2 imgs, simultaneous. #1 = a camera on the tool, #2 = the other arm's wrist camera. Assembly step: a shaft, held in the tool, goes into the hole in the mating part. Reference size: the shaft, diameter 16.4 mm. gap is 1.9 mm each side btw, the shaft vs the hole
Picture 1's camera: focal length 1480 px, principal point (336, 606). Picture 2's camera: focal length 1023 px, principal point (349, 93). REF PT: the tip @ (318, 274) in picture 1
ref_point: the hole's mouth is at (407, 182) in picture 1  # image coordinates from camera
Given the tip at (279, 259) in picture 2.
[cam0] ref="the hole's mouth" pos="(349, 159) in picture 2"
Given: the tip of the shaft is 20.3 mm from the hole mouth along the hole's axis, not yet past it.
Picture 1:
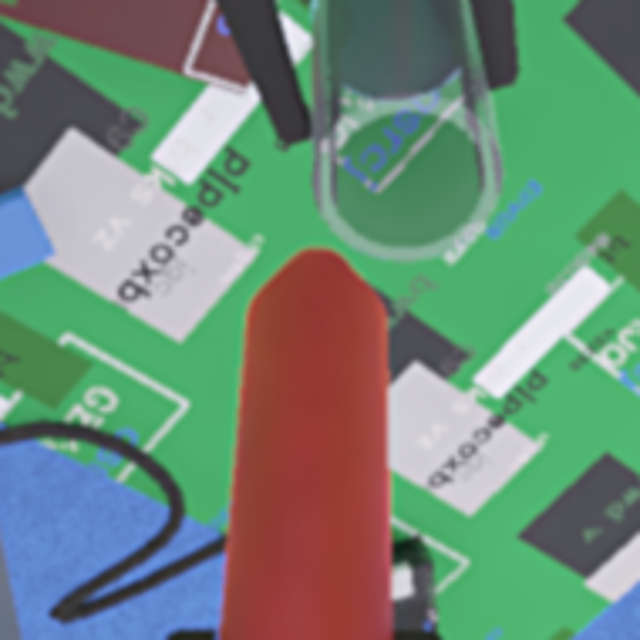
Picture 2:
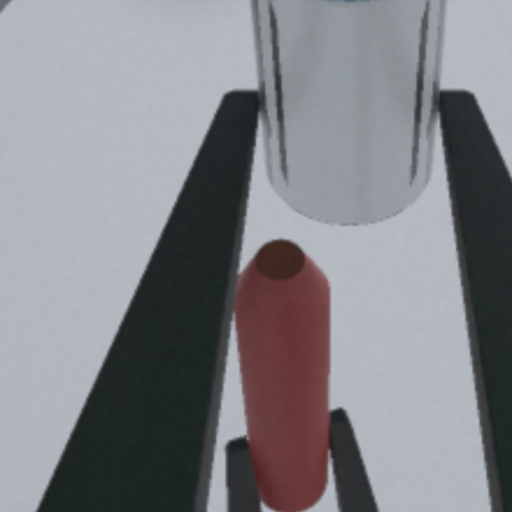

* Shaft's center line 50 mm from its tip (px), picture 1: (307, 580)
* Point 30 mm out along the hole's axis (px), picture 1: (418, 326)
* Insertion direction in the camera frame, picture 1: [-0.01, -0.75, 0.66]
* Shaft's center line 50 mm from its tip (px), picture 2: (287, 409)
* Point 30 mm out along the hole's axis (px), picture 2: (349, 274)
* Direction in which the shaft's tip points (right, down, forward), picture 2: [0.02, -0.70, -0.71]
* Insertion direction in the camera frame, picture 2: [0.00, -0.69, -0.72]
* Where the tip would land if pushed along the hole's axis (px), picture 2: (273, 178)
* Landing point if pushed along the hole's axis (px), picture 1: (318, 180)
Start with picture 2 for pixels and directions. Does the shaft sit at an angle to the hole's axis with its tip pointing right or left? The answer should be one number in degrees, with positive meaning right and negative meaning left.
1
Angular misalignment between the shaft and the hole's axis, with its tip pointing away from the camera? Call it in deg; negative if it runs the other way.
0
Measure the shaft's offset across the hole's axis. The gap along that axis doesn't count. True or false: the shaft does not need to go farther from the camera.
False
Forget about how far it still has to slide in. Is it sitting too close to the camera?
Yes
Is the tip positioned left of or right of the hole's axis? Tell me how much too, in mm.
Left, 11.2 mm
